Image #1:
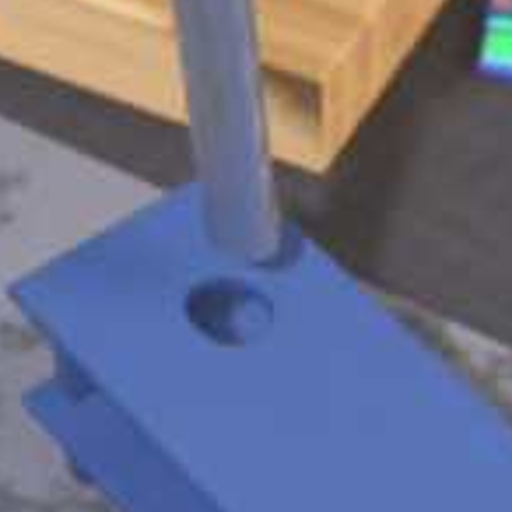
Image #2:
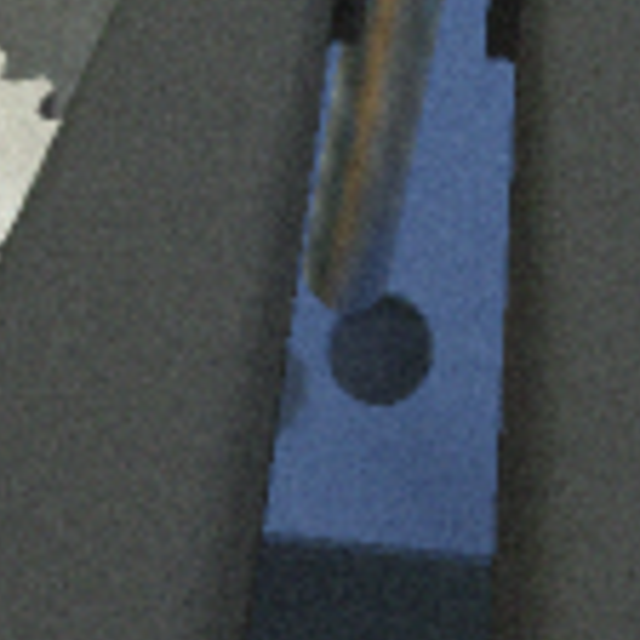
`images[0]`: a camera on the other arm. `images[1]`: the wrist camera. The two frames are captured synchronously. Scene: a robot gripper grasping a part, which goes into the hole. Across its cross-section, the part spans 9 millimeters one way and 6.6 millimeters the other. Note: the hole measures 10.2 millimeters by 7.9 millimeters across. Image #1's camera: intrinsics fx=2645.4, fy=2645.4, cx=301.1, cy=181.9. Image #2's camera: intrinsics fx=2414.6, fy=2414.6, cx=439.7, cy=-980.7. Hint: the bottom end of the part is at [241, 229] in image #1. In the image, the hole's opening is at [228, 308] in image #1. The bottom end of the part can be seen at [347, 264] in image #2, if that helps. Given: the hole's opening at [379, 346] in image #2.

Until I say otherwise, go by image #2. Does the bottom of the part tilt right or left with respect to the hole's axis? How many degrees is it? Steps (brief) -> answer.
Bottom at [347, 264]
20 mm back along its center line: [389, 40]
If it were straight, that would be at [365, 39]
The difference has a component of 23.3 px right
At about 14.03 px/mm, that's 23.3 / 14.03 = 1.7 mm
Its tail end leans asin(1.7 / 20) = 5° that way, so its bottom points left
=> Left, 5°
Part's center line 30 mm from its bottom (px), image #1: [214, 19]
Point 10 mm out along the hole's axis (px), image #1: [225, 241]
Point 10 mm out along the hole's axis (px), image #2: [389, 239]
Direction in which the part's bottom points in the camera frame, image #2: [-0.16, 0.95, 0.28]
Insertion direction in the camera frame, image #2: [-0.08, 0.95, 0.29]
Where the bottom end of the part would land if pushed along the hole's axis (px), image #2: [339, 356]
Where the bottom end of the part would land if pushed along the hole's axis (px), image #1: [243, 287]
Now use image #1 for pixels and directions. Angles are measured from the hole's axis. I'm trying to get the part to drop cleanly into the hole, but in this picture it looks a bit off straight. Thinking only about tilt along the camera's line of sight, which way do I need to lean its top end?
Away from the camera
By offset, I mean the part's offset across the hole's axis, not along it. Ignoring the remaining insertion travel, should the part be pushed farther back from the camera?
No.
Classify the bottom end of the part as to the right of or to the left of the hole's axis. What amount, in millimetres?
Right, 1.6 mm
